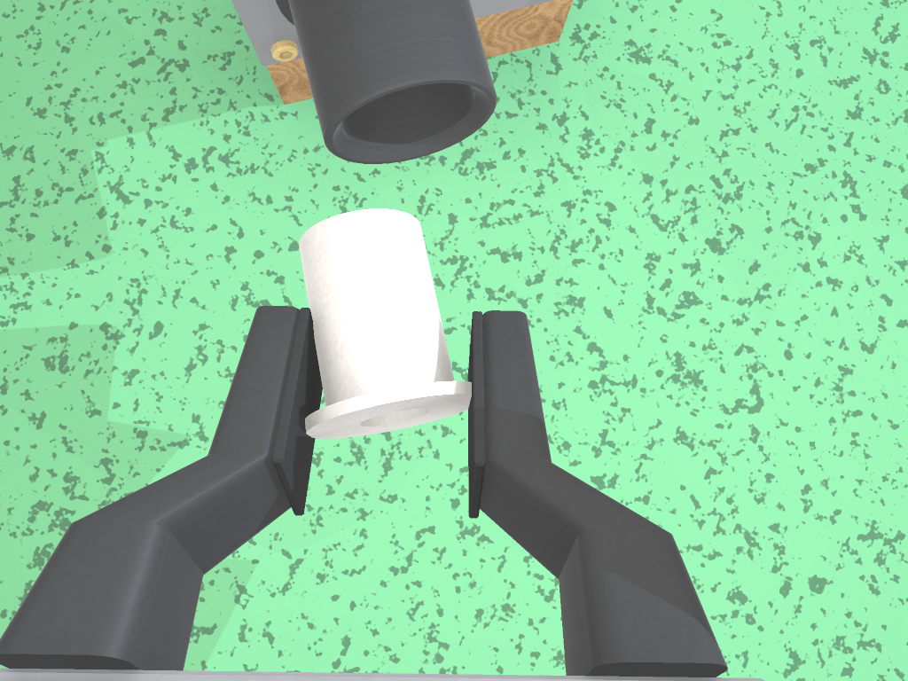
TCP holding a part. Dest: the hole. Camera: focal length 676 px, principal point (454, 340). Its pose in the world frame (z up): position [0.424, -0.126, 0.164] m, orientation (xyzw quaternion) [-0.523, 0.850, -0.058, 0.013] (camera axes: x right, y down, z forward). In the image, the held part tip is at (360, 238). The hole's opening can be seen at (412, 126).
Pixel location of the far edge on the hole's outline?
(415, 152)
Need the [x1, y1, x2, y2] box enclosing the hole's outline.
[345, 90, 478, 156]
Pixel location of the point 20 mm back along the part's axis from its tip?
(381, 346)
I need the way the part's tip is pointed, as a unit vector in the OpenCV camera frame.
[-0.21, -0.95, 0.25]
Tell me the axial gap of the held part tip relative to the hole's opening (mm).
13.0
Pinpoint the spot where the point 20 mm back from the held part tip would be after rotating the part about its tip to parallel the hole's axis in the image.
(389, 348)
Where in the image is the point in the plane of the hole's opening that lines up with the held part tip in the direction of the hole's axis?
(343, 168)
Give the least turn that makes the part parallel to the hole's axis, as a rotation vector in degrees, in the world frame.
[-2, -8, 3]
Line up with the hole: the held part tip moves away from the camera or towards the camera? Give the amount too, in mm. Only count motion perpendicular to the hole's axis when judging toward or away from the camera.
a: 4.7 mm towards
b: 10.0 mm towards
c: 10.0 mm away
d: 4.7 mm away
b
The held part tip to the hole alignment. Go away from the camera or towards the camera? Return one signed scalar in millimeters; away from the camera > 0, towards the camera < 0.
-10.0
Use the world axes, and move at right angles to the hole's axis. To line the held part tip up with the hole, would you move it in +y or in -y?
-y
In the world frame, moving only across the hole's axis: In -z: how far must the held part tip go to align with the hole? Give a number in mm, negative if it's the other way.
-10.4
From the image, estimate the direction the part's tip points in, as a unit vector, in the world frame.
[0.96, -0.26, -0.15]
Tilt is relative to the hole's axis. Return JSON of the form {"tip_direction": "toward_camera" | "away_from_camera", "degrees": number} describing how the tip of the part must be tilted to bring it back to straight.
{"tip_direction": "toward_camera", "degrees": 9}
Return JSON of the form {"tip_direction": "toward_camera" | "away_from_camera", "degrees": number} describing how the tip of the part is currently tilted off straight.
{"tip_direction": "away_from_camera", "degrees": 9}
